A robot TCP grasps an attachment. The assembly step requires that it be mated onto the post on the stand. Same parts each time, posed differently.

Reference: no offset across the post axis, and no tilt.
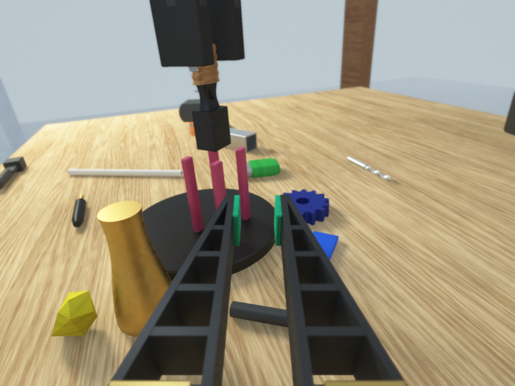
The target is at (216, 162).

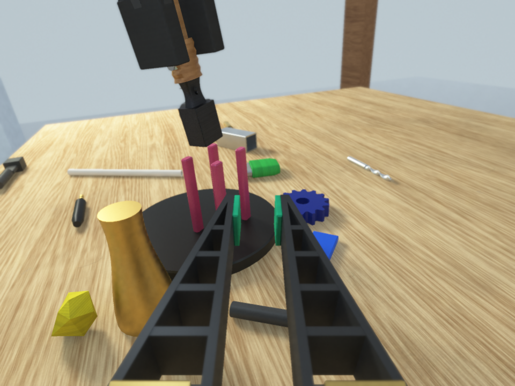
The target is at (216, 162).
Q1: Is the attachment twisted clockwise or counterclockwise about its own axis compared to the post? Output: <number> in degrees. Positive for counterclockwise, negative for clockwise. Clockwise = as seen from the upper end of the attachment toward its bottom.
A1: -4
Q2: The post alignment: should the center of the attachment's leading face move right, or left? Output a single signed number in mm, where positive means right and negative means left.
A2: 4.0
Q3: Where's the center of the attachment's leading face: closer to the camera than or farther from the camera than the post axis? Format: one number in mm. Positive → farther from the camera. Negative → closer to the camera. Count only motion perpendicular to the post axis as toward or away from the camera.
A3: 2.8

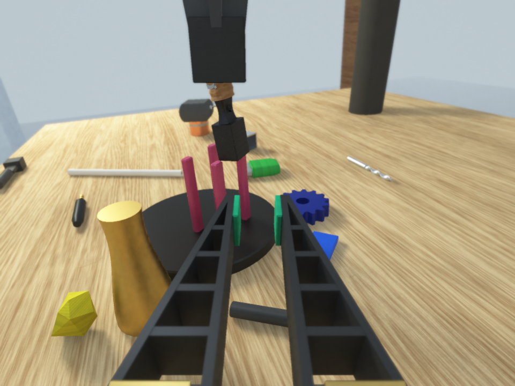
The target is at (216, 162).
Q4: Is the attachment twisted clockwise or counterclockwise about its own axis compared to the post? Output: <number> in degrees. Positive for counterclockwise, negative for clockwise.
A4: 3
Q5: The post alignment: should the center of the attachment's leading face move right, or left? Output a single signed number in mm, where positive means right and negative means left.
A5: -10.6
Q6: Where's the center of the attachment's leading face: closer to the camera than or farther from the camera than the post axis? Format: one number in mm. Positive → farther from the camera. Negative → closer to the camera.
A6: 4.8

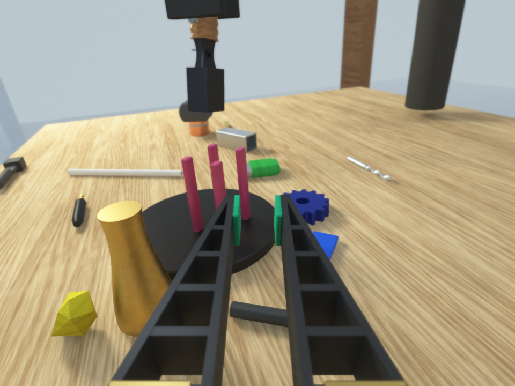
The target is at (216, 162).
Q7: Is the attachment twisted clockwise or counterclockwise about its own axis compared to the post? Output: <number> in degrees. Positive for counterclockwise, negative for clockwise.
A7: 1
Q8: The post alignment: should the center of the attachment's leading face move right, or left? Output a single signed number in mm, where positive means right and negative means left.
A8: 1.7
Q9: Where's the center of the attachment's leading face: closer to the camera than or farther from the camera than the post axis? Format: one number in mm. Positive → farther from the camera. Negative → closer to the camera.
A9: -0.7

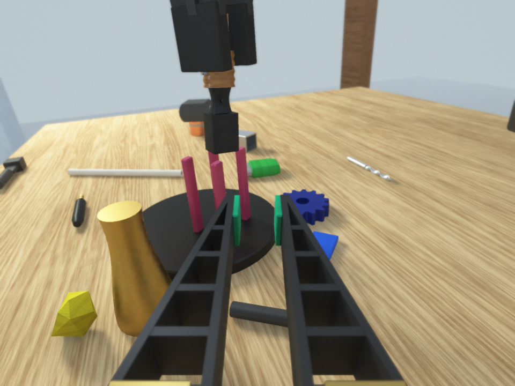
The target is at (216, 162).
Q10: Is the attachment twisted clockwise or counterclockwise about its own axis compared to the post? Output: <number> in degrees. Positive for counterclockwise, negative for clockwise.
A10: -31
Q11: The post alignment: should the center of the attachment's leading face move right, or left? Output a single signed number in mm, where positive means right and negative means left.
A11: -4.0
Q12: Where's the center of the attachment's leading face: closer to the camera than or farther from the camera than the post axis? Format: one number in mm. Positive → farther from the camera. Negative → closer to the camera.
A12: 0.9

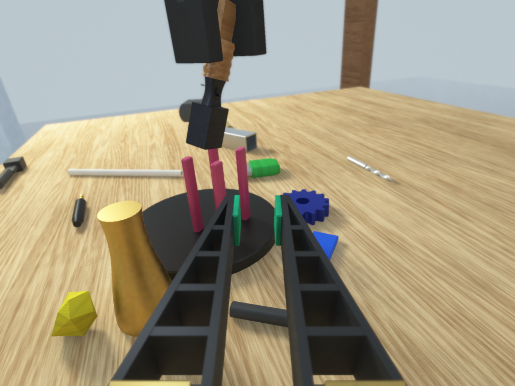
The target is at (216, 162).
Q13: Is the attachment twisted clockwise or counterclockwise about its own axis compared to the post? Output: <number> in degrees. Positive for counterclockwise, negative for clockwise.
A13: 1
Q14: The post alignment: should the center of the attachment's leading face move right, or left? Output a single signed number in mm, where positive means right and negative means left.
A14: 5.4
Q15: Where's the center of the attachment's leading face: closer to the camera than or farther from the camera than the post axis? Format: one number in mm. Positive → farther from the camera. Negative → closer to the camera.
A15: -7.8

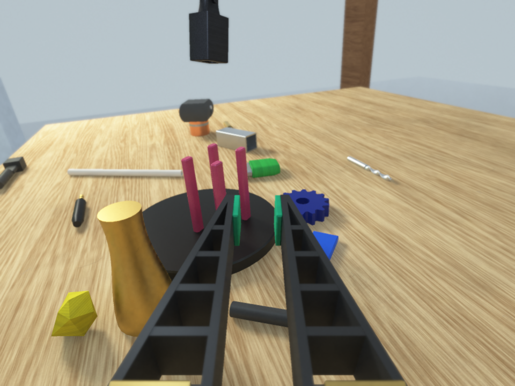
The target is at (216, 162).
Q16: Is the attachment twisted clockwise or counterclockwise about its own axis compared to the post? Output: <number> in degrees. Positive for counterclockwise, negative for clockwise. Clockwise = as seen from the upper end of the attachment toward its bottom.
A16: -6
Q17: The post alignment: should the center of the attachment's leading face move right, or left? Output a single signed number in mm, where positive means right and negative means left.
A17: -2.6
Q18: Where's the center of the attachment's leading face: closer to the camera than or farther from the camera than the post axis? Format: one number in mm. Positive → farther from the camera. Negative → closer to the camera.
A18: 4.0

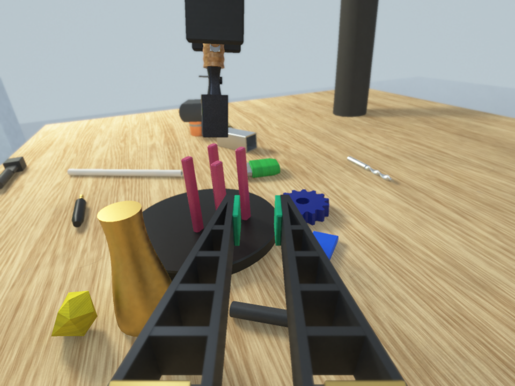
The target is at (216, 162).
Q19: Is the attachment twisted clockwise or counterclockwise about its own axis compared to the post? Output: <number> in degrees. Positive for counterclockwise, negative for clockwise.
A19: 41
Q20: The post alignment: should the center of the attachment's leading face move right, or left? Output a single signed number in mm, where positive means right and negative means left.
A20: -0.8
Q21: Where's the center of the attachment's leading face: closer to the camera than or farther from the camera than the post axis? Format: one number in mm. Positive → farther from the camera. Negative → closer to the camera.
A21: -4.8
